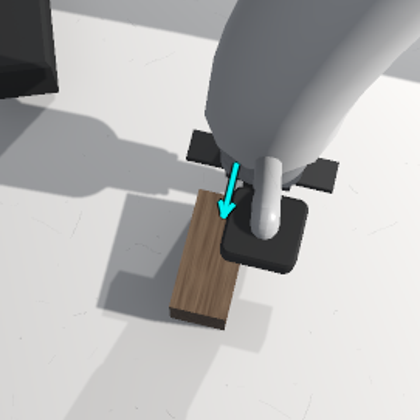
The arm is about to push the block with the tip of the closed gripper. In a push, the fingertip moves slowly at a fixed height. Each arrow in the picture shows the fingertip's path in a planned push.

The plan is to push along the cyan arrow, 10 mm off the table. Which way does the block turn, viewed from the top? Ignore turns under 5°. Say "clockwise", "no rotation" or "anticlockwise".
no rotation

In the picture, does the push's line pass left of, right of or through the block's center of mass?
Through it

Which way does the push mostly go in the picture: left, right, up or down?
down

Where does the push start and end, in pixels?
From [236, 164] to [223, 215]
